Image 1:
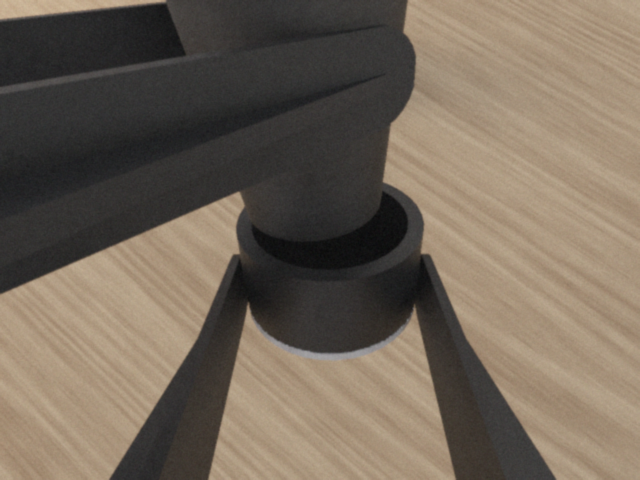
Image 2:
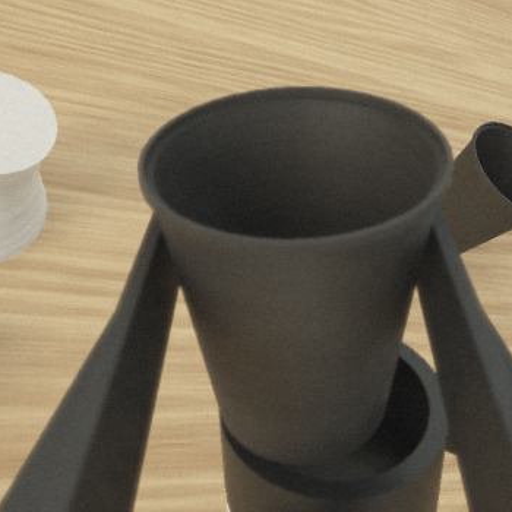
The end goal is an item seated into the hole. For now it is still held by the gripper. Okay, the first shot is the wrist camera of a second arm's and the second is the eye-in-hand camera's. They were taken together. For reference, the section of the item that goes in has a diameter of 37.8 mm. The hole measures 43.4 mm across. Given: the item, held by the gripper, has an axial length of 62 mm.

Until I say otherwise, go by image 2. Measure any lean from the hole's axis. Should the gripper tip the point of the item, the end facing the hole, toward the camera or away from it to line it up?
Toward the camera

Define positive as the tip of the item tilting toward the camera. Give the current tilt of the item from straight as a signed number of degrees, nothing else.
-3.1

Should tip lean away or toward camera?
toward

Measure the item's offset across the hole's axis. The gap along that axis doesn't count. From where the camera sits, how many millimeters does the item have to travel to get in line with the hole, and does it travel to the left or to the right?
6.9 mm, to the right

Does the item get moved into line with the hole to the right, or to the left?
right

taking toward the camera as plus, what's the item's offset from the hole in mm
+0.8 mm

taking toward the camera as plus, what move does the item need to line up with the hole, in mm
-0.8 mm

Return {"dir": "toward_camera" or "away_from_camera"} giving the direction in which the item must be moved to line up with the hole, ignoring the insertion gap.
{"dir": "away_from_camera"}
